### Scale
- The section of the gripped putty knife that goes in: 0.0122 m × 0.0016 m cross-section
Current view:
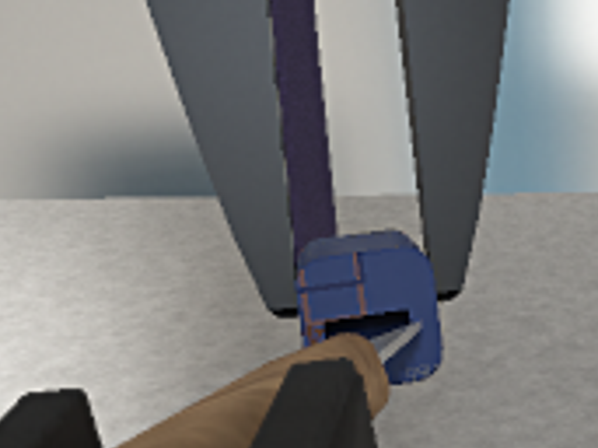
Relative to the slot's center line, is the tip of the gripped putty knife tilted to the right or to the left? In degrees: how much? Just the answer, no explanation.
14° right
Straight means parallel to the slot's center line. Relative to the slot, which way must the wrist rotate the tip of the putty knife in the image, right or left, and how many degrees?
Left, 14 degrees
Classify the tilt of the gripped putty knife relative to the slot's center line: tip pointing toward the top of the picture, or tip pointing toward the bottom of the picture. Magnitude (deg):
3° down
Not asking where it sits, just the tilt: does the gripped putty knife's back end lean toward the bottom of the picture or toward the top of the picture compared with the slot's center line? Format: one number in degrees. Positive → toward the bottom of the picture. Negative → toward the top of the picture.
-3
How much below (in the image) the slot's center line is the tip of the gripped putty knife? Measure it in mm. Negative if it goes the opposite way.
+0.3
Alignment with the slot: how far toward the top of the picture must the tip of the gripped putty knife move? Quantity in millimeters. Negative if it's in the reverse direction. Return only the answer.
+0.3
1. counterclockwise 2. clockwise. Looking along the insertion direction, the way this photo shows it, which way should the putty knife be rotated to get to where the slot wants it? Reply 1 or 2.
2
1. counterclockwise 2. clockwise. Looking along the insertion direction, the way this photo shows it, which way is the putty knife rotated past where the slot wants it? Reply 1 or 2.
1
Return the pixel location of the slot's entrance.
(367, 328)
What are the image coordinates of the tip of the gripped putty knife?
(393, 332)
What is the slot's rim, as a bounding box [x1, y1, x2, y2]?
[322, 309, 412, 348]
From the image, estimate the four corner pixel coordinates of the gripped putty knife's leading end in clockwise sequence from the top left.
(365, 341), (420, 320), (422, 324), (366, 345)
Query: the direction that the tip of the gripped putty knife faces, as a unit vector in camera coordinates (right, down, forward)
[0.00, -0.08, 1.00]
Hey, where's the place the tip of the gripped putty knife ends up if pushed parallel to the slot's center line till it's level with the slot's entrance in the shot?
(392, 329)
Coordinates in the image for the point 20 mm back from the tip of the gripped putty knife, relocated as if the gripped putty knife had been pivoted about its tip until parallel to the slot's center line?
(402, 355)
